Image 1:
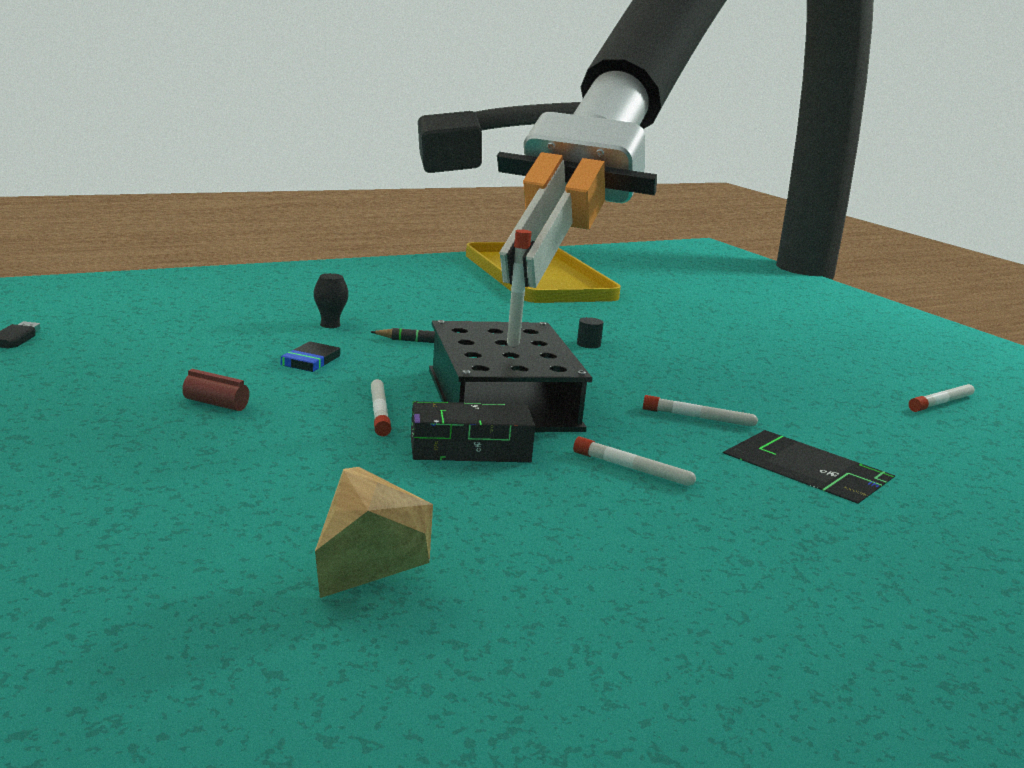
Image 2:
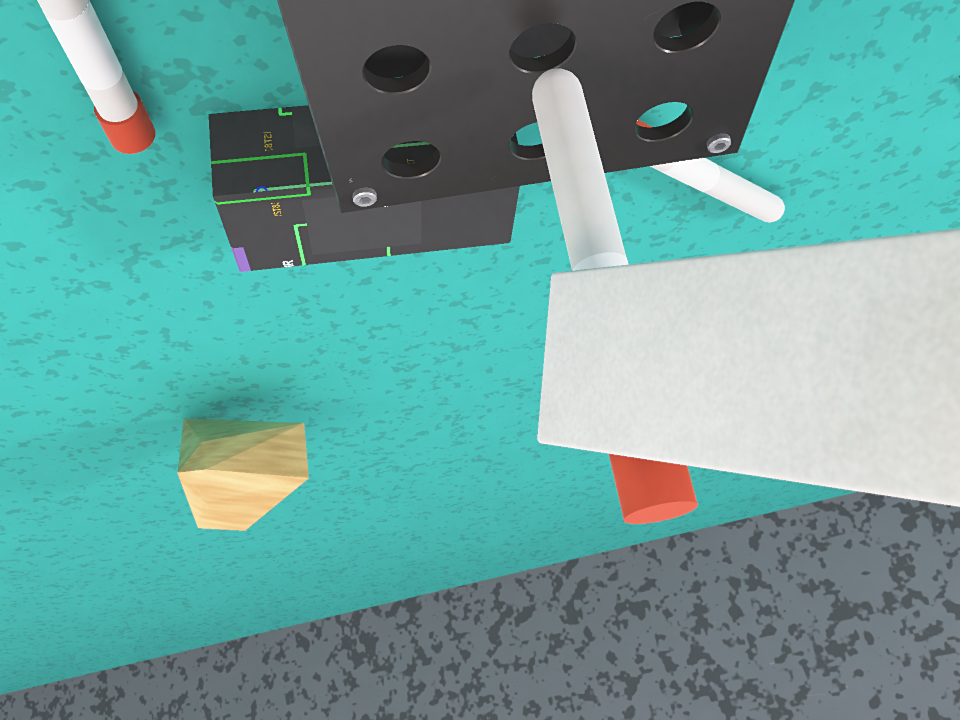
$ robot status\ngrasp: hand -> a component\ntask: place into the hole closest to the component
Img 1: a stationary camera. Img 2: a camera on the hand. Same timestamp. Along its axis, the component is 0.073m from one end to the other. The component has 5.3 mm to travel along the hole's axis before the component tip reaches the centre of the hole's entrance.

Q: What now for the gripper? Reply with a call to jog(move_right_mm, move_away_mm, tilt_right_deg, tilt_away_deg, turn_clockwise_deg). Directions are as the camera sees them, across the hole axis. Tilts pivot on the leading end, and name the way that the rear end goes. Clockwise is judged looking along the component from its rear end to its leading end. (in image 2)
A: jog(-0.5, -0.5, 0, 0, 0)
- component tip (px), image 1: (512, 347)
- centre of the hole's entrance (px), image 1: (511, 355)
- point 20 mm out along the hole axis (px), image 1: (513, 324)
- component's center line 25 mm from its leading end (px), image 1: (516, 308)
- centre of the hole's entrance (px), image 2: (542, 49)
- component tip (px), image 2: (552, 75)
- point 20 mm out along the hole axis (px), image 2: (566, 147)
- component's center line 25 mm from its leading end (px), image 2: (584, 203)
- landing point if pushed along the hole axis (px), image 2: (546, 50)
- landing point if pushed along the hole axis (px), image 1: (512, 355)

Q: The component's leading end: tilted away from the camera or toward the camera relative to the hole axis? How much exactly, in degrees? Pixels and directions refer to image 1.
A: 0°

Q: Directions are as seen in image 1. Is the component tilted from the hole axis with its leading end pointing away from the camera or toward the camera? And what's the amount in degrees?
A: 0°
